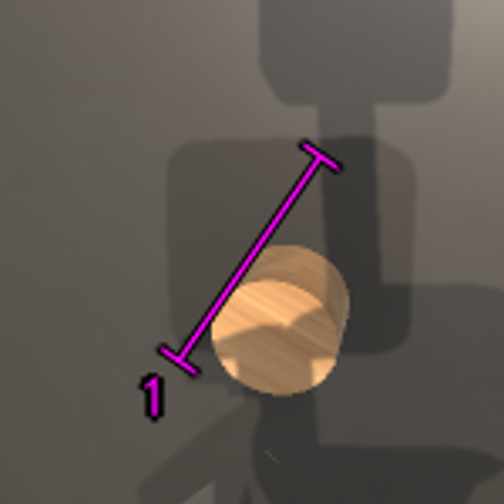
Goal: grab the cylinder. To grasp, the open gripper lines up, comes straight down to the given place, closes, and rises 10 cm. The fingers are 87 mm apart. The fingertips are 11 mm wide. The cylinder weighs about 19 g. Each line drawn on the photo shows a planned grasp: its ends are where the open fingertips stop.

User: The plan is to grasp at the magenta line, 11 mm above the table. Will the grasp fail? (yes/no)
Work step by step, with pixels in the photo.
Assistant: Open fingertips: [178, 360] and [320, 156]
Way in: clear.
The fingers overlap it by 16 mm from their tips.
They meet a corner or a slope.
That's too steep for friction to hold.
Answer: yes
